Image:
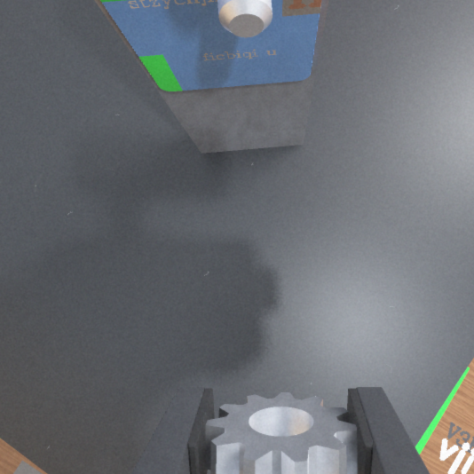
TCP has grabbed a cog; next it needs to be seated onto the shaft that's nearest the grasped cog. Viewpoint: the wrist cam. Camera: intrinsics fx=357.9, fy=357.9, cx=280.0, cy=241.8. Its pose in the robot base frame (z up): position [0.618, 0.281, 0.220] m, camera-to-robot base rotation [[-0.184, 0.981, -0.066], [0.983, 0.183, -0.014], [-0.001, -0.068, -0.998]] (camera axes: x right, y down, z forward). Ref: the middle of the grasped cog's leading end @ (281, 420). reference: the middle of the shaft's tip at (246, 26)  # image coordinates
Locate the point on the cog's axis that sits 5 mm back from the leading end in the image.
(281, 445)

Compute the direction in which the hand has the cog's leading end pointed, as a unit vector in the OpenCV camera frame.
[0.00, -1.00, 0.04]

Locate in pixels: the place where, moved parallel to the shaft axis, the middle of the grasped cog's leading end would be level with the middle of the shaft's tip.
(249, 36)

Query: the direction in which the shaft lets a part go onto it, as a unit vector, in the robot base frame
[-0.96, -0.27, 0.00]

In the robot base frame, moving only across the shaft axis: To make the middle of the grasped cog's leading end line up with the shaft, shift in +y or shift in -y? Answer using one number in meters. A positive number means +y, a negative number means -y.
0.000

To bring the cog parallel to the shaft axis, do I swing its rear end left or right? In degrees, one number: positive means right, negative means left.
5

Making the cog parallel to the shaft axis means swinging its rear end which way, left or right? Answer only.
right

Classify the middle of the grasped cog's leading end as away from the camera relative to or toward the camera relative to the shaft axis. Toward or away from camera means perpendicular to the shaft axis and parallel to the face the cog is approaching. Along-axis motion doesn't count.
away

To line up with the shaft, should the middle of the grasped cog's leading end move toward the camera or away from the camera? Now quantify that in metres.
toward, 0.003 m

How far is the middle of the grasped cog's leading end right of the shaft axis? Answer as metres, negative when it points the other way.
0.000

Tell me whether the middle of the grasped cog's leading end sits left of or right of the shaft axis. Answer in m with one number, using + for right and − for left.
0.000

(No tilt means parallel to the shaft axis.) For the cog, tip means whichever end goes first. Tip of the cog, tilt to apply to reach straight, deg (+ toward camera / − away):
-2°

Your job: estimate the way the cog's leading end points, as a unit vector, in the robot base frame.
[-0.98, -0.18, 0.03]
